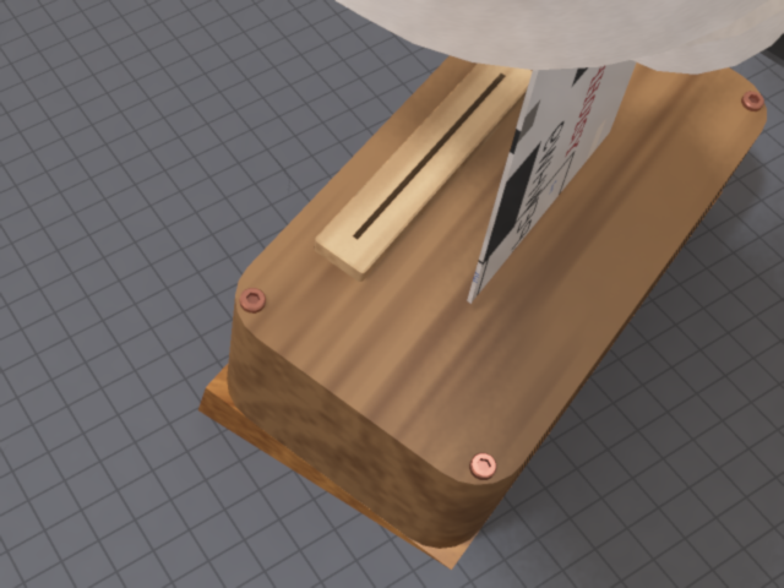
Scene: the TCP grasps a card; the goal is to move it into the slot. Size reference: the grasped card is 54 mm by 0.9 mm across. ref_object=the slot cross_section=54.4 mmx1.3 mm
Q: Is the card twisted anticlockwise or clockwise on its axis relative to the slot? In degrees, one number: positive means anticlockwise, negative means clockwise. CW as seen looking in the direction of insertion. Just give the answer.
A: 0
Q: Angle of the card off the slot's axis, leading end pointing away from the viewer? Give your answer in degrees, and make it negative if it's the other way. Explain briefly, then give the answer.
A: If it were straight, the card would be seen about 36° from end-on
It's seen about 37° from end-on
Its rear end leans 37 - 36 = 1° away from the viewer, so its leading end points toward the viewer
So: -1
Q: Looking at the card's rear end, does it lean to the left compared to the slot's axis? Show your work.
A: Leading end at (541, 213)
30 mm back along its center line: (573, 118)
If it were straight, that would be at (583, 124)
The difference has a component of 10.7 px to the left
At about 5.5 px/mm, that's 10.7 / 5.5 = 1.9 mm
Its rear end leans asin(1.9 / 30) = 4° that way, so its leading end points to the right
So: yes
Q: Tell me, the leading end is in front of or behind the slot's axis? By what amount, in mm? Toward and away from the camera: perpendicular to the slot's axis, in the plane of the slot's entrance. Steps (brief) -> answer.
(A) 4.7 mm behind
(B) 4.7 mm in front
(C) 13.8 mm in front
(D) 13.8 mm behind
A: Leading end at (541, 213), slot at (432, 152)
Gap along the axis ≈ 0.2 mm
Pushed straight in, it lands at (541, 213)
Its miss has a component of 18.7 px toward the viewer
Scale that way ≈ 3.97 px/mm
Offset = 18.7 / 3.97 = 4.7 mm
So: B
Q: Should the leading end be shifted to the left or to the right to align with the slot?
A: left
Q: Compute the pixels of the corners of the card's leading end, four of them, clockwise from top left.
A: (602, 134), (606, 136), (474, 299), (470, 296)
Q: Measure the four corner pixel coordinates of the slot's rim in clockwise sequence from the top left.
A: (498, 75), (503, 78), (360, 236), (355, 232)
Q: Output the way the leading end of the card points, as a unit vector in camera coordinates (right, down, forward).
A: [-0.10, 0.52, 0.85]
